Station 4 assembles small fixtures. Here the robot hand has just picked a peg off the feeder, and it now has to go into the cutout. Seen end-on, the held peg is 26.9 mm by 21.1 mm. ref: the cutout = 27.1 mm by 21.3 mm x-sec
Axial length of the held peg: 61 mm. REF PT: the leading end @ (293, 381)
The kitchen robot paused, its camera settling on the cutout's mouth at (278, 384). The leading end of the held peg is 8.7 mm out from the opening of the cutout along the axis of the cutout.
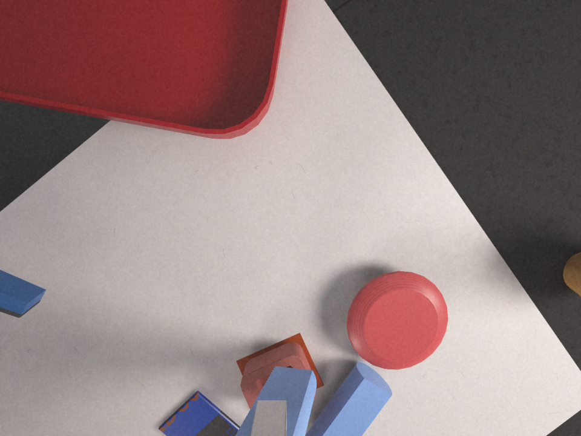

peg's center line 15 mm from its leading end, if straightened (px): (293, 397)
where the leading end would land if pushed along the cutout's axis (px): (293, 373)
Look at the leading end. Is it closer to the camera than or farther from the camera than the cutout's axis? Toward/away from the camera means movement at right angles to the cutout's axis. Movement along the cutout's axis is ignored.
closer
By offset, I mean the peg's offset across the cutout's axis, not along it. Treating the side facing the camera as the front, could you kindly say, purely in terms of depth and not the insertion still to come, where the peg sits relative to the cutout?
In front of it
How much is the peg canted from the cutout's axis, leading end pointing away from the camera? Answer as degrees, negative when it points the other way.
+2
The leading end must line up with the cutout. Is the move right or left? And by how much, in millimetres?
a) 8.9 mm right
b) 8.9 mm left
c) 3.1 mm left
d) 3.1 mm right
b
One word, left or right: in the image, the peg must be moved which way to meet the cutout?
left
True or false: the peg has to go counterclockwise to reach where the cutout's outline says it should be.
True.
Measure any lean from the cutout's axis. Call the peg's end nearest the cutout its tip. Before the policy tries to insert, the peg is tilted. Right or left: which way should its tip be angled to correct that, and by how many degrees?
Left, 13 degrees
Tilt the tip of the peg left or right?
Left
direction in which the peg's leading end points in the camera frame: [0.21, 0.04, 0.98]
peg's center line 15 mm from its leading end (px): (287, 396)
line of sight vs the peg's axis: 29°
